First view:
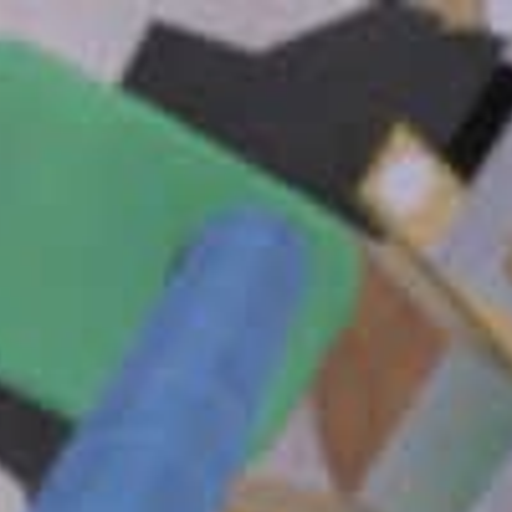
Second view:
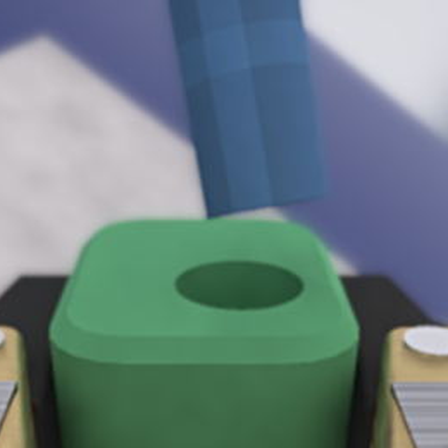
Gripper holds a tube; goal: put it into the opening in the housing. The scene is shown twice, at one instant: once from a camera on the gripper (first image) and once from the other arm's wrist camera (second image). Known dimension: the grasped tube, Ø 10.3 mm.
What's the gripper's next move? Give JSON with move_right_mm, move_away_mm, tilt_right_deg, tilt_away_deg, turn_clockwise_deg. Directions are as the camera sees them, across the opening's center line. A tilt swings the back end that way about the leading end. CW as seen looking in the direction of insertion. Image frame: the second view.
{"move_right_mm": -2.1, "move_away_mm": -1.5, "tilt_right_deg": 12, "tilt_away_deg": -18, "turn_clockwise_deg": 0}
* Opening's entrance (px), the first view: x=225, y=292
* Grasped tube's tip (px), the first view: x=246, y=273
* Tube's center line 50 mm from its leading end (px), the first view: x=170, y=427
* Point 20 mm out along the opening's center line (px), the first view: x=293, y=342
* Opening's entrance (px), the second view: x=239, y=283
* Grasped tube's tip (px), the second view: x=267, y=208
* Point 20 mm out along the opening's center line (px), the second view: x=245, y=23
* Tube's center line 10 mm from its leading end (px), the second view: x=246, y=81
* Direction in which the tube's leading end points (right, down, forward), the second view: [0.18, 0.96, 0.21]
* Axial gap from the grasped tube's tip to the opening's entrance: 0.6 cm
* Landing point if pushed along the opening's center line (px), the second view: x=264, y=277
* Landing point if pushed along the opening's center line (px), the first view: x=227, y=259
